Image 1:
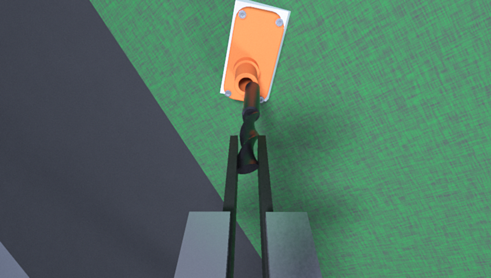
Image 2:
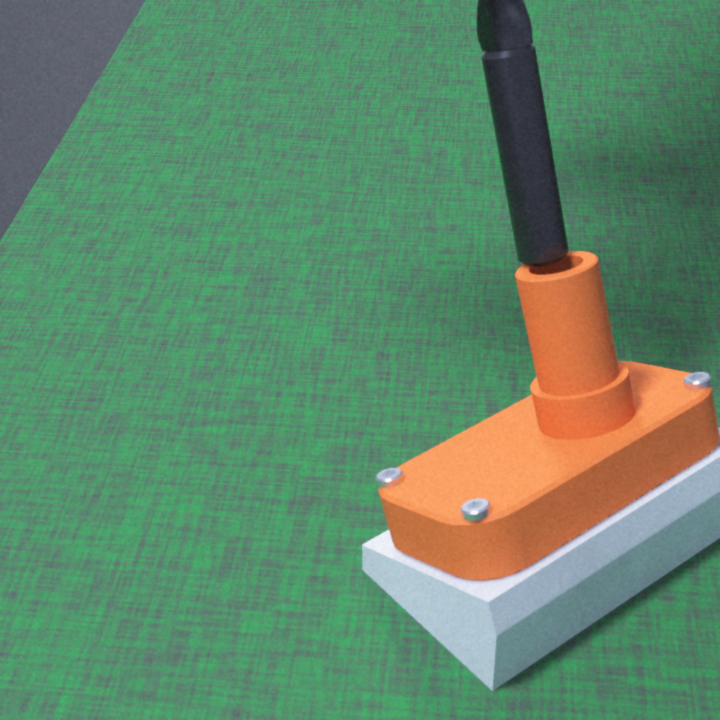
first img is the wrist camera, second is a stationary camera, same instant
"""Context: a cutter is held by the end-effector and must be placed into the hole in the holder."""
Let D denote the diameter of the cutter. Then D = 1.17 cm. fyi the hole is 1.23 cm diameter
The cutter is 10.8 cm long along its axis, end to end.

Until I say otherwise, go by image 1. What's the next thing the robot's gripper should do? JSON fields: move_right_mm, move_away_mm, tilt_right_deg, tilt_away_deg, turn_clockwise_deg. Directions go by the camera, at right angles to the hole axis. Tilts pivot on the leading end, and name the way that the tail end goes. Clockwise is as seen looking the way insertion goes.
{"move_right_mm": -5.1, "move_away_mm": -2.7, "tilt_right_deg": 2, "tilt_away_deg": 0, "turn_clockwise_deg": 0}
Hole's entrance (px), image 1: (246, 84)
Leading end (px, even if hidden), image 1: (252, 88)
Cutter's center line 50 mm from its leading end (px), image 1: (250, 116)
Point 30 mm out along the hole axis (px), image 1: (245, 100)
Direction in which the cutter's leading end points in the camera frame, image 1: [0.04, -0.51, 0.86]
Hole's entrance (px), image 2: (555, 265)
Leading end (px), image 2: (543, 259)
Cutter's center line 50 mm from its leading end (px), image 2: (505, 39)
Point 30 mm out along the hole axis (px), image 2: (529, 134)
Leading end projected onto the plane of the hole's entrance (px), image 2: (544, 260)
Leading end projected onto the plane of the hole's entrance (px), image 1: (252, 88)
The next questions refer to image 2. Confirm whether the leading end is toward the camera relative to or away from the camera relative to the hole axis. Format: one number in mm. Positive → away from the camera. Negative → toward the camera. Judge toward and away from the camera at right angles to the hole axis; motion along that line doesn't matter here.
5.3
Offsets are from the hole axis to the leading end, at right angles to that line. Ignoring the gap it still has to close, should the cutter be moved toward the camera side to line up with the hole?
Yes
